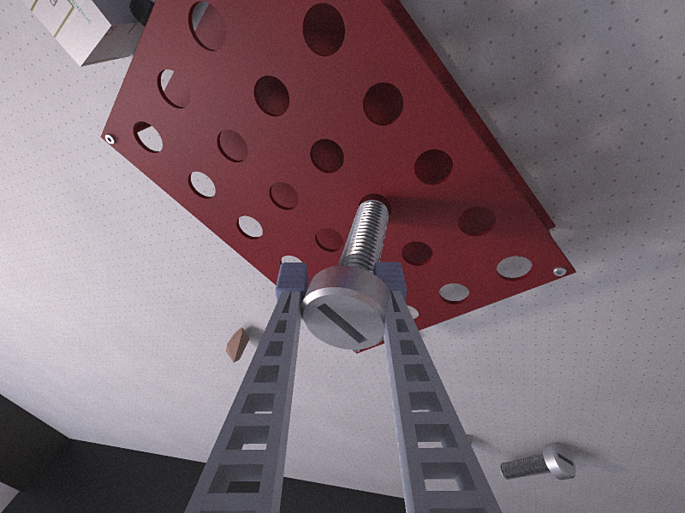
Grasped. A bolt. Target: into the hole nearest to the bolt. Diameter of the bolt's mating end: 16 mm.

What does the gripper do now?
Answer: It's lined up and straight, so guide it straight in.
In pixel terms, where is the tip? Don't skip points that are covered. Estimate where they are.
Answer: (373, 213)
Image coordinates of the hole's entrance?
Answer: (374, 208)
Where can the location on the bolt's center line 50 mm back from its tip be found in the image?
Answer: (354, 281)
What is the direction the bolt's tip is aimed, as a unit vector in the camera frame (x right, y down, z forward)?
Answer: [0.21, -0.62, 0.76]
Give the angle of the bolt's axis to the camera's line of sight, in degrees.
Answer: 31.9 degrees
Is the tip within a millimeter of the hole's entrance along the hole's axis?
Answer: No
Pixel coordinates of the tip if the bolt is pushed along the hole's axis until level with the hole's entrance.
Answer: (374, 208)
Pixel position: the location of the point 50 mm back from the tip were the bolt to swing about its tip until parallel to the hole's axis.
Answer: (350, 280)
